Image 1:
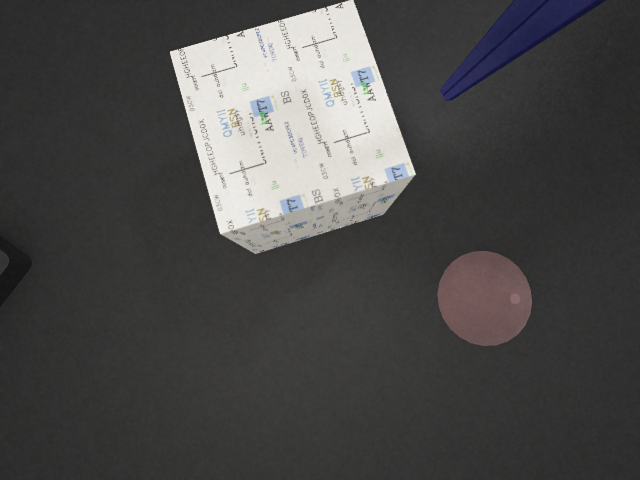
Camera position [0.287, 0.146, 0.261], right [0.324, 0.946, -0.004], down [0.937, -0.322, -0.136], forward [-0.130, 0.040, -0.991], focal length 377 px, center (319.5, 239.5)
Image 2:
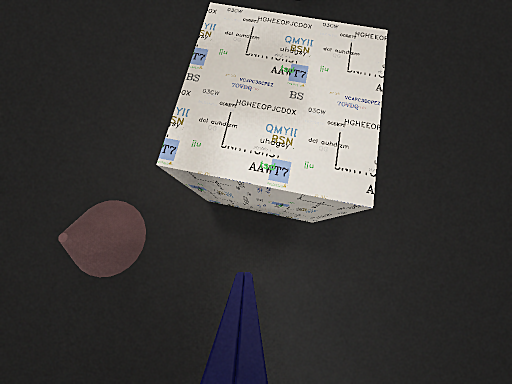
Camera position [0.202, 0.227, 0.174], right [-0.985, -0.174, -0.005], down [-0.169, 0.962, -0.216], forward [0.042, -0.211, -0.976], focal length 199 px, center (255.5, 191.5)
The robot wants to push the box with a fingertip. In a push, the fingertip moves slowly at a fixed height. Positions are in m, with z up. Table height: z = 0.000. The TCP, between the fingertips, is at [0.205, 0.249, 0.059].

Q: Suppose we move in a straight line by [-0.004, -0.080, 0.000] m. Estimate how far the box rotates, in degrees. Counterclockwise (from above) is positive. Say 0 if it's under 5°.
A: 0
